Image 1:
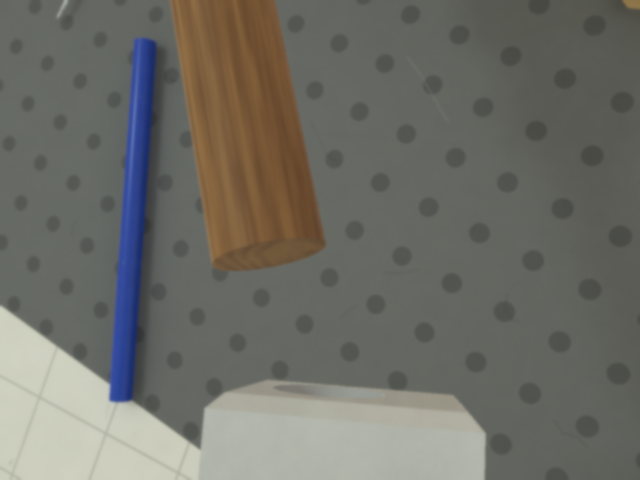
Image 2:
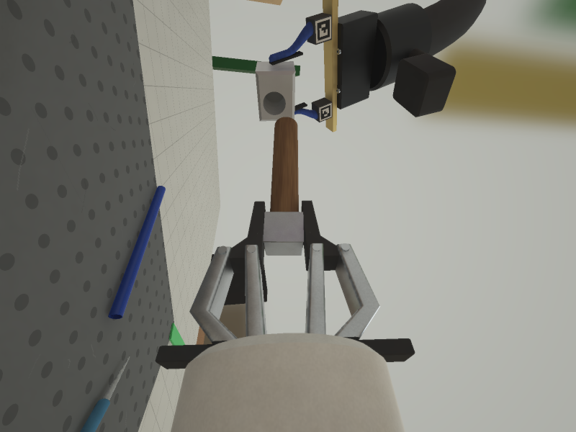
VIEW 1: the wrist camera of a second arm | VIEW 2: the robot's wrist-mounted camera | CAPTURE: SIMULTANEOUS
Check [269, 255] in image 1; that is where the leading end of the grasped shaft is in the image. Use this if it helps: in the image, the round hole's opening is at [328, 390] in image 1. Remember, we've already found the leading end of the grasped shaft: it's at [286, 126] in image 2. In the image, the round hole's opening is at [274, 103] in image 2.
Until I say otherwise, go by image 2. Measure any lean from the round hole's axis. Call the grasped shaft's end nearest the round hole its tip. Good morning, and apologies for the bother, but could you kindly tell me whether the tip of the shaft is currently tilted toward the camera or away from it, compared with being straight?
Toward

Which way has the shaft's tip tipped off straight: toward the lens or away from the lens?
Toward the lens, by 16°.
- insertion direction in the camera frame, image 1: [-0.07, 0.99, -0.16]
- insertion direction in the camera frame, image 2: [-0.04, -0.72, 0.70]
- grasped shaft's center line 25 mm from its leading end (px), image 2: [285, 148]
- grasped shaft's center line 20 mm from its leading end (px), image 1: [249, 146]
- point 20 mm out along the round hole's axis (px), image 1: [335, 277]
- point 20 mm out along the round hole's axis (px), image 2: [274, 113]
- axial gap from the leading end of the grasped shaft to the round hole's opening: 0.0222 m
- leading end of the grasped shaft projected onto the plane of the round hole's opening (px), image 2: [285, 115]

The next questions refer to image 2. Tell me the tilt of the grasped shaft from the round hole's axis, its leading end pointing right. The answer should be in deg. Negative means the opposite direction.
3

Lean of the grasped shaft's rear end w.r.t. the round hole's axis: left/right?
left
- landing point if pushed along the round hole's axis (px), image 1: [258, 390]

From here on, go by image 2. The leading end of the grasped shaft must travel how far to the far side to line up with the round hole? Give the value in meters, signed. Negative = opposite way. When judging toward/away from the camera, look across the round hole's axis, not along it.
-0.0103

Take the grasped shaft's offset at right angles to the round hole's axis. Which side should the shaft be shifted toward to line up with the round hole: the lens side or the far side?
the lens side
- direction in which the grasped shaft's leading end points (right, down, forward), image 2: [0.01, -0.88, 0.48]

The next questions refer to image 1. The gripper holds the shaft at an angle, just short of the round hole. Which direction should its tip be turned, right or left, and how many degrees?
Left, 15 degrees

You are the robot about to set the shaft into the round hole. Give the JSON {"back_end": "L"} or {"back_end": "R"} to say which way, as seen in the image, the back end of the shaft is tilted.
{"back_end": "L"}
